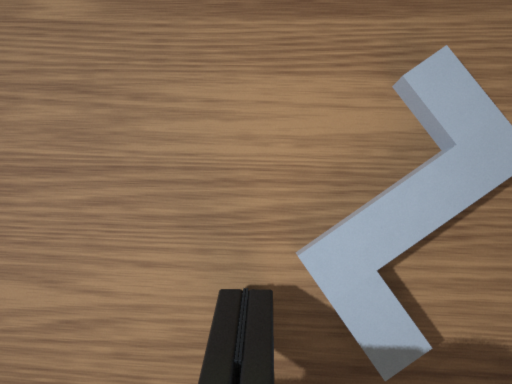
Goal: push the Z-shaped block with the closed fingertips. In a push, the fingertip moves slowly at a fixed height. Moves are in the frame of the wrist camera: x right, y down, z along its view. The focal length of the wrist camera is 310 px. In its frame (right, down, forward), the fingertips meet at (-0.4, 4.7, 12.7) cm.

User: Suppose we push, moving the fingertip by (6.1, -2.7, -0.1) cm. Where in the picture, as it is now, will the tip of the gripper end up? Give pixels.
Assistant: (394, 239)

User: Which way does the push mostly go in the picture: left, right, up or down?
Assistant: right

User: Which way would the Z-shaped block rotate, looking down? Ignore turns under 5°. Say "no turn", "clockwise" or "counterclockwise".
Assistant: counterclockwise

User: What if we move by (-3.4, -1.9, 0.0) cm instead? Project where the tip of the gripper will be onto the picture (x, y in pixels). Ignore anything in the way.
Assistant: (163, 258)

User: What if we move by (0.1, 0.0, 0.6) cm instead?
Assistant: (249, 300)

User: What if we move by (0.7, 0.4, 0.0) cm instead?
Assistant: (263, 315)
